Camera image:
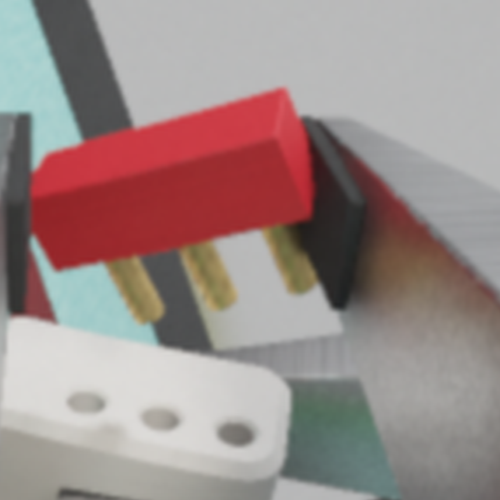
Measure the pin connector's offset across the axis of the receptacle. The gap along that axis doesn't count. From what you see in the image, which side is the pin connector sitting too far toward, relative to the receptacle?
The right
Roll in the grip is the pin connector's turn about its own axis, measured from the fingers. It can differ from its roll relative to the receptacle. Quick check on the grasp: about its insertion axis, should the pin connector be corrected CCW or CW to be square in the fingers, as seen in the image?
CCW
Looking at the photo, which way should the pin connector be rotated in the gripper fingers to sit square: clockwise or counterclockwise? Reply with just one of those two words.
counterclockwise
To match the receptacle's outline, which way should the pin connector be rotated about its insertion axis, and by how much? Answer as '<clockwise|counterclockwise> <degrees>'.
counterclockwise 3
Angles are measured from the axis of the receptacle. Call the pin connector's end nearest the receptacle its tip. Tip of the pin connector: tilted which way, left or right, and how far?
29° to the right
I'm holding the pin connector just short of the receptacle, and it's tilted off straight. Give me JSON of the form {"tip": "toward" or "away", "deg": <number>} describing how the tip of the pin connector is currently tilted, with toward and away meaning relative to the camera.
{"tip": "away", "deg": 9}
